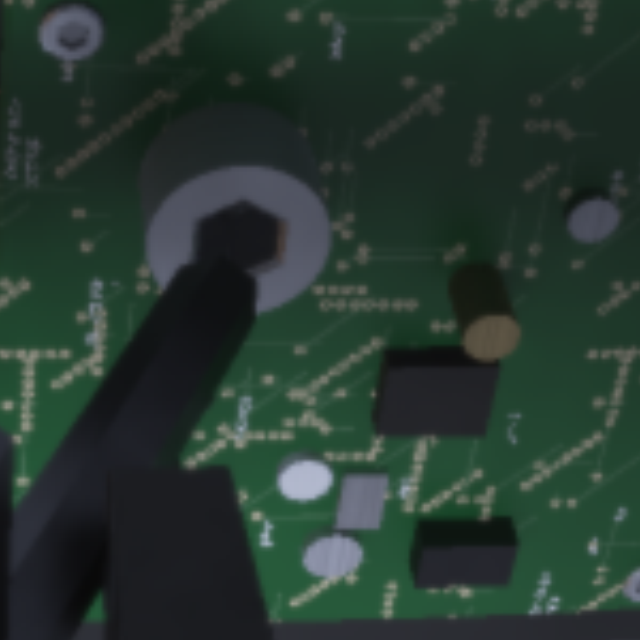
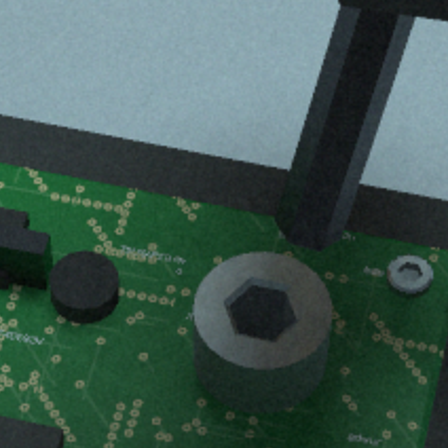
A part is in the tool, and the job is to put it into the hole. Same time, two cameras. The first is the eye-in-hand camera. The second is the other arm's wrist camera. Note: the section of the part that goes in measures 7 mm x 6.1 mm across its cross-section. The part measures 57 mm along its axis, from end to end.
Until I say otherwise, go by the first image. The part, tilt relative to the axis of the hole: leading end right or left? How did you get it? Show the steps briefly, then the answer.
Leading end at (218, 292)
30 mm back along its center line: (85, 506)
If it were straight, that would be at (260, 579)
The difference has a component of 160.1 px left
At about 16.31 px/mm, that's 160.1 / 16.31 = 9.8 mm
Its rear end leans asin(9.8 / 30) = 19° that way, so its leading end points right
=> Right
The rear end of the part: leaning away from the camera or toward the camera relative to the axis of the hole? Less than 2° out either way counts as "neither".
Toward
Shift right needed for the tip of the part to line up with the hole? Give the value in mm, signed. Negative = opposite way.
2.1
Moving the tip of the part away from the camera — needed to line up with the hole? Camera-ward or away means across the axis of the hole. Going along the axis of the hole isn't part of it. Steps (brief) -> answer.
The first image: leading end at (218, 292), hole at (239, 243)
The second image: leading end at (306, 233), hole at (262, 309)
Let g be the gap along the axis, d the offset away from the first image's camera, and s the offset to the right in the first image
s ≈ -2.1 mm
In the first image it looks 3.3 mm out along the axis: 0.59 g + 0.8 d + 0.01 s = 3.3
In the second image it looks 3.9 mm across the axis (right is positive): -1.0 d + 0.06 s = 3.9
Solving: g = 11.1 mm, d = -4.0 mm
=> Yes
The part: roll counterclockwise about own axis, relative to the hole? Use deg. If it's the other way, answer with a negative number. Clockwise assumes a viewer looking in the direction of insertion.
2
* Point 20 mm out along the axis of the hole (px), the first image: (266, 405)
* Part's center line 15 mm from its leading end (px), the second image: (346, 108)
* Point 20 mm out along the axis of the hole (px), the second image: (270, 197)
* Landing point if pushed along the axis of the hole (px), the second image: (300, 293)
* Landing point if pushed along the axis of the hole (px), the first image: (205, 206)
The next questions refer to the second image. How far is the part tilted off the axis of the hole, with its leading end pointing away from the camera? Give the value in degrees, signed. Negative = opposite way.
-20
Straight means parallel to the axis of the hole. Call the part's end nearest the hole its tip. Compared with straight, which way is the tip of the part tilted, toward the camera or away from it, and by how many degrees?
Toward the camera, 20°
